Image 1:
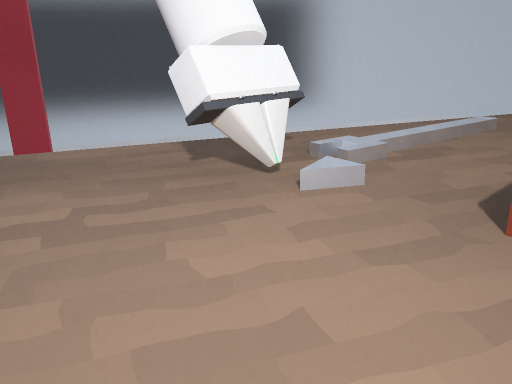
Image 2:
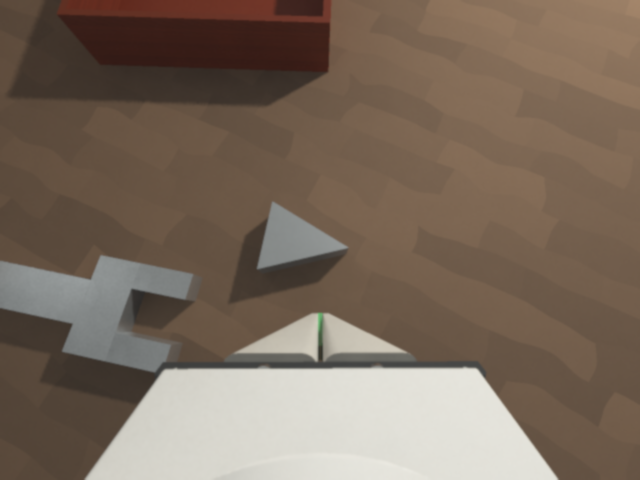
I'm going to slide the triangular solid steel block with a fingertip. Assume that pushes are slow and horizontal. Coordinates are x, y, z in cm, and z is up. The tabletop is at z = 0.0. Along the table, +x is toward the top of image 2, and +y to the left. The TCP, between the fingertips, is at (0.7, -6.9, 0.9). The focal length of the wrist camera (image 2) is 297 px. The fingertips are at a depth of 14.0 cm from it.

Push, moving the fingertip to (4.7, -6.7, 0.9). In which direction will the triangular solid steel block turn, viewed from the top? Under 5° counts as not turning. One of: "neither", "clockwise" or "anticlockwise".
anticlockwise
